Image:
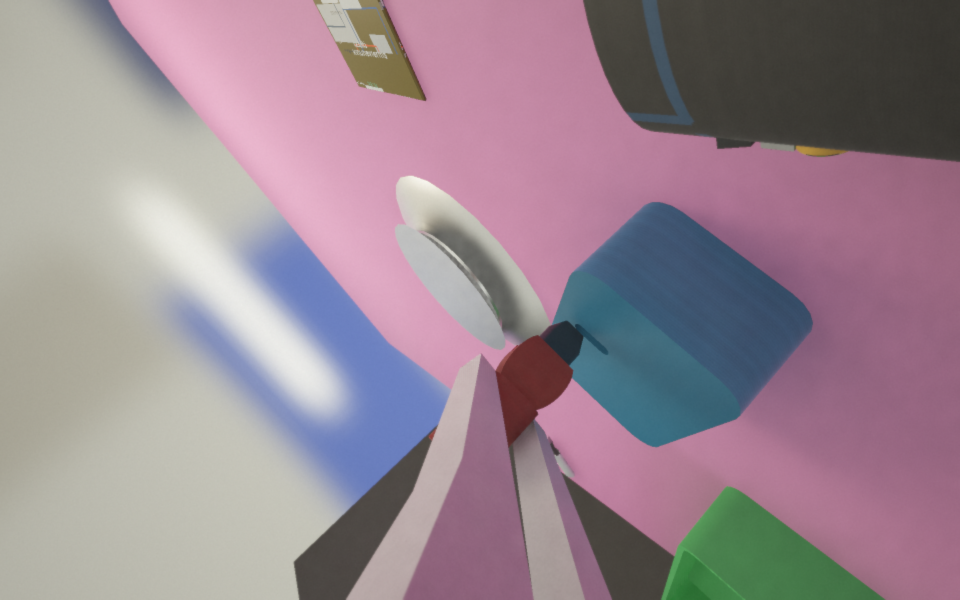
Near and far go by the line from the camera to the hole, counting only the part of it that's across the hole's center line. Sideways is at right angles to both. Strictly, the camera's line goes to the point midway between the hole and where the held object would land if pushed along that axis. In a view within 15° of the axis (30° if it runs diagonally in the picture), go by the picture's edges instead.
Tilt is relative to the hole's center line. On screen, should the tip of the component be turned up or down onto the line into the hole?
down
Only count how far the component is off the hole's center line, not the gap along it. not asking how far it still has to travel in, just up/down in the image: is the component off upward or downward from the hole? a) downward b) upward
b
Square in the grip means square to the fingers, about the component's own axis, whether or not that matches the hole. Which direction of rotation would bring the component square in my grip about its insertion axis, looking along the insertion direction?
Clockwise
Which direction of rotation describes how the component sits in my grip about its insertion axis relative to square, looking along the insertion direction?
Counterclockwise
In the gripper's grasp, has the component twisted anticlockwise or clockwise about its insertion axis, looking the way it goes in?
Anticlockwise
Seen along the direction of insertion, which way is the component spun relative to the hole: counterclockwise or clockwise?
It's spun clockwise.
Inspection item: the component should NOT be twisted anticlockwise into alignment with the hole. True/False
False
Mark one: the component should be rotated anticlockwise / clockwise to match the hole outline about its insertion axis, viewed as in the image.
anticlockwise
